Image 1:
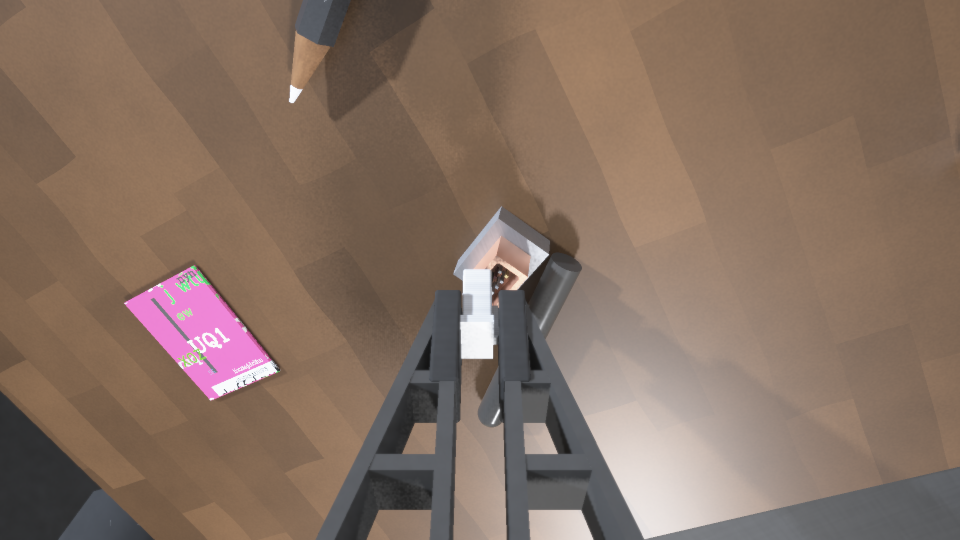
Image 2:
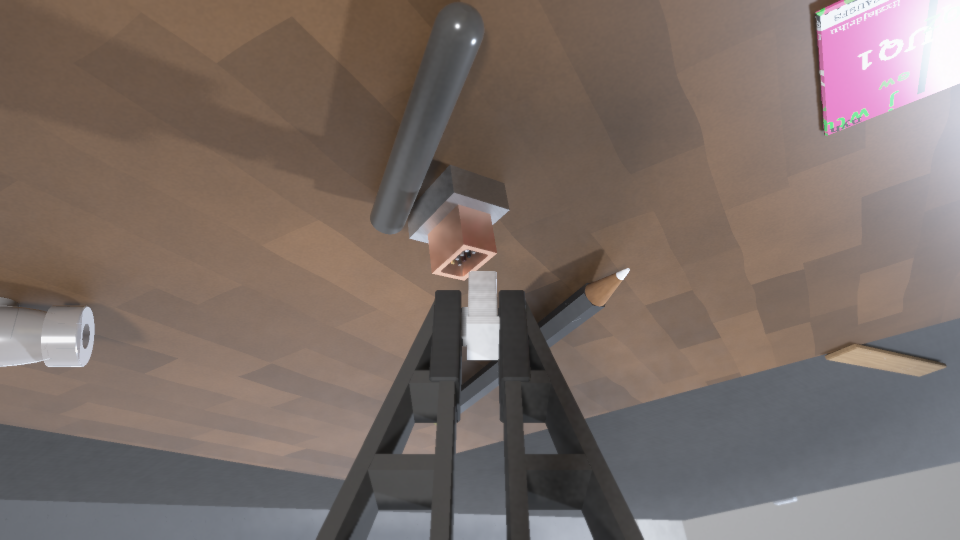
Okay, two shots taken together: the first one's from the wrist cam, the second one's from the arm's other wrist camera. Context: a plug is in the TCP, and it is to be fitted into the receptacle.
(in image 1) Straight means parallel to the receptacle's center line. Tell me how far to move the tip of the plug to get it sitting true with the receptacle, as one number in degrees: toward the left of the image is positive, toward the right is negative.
-10.4°
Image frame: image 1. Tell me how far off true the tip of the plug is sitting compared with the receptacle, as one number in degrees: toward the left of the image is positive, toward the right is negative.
10.4°
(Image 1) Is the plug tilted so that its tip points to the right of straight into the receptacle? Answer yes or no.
no
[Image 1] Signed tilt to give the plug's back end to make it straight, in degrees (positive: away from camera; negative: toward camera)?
-14.4°
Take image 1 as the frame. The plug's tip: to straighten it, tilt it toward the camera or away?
Away, by 14.4°.
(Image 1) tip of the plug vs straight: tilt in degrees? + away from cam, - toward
-14.4°
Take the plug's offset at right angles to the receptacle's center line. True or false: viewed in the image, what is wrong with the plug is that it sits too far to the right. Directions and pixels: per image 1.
False
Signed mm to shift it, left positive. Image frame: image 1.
-4 mm
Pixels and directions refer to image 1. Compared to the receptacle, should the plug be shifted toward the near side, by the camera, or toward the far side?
Toward the far side, 2 mm.
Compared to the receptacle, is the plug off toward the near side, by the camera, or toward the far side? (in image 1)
Toward the near side, 2 mm.
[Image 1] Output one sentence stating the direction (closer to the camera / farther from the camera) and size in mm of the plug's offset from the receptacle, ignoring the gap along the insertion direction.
The plug is 2 mm closer to the camera.
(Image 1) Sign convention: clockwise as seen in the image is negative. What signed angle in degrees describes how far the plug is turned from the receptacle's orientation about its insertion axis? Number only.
34.1
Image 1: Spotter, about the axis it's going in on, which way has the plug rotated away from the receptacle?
Counterclockwise
